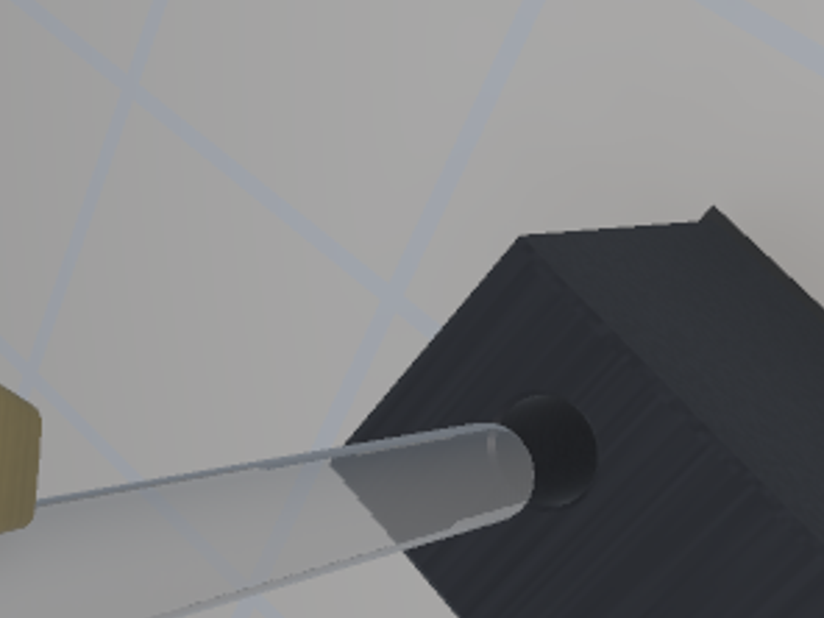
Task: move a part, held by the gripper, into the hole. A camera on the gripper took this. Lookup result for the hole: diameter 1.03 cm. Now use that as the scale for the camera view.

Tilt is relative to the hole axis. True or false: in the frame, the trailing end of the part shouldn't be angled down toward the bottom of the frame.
False

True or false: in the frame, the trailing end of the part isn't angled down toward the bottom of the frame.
True

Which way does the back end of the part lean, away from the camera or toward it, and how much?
Toward the camera, 6 degrees.

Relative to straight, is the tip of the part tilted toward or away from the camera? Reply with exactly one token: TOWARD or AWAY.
AWAY
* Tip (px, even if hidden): [491, 471]
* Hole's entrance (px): [542, 451]
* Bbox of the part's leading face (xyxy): [450, 426, 533, 515]
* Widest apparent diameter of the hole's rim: 113 px
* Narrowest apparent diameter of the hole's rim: 99 px
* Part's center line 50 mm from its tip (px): [170, 547]
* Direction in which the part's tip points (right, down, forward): [0.56, 0.00, 0.83]
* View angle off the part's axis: 24°
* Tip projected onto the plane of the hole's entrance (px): [543, 455]
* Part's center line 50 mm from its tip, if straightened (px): [118, 585]
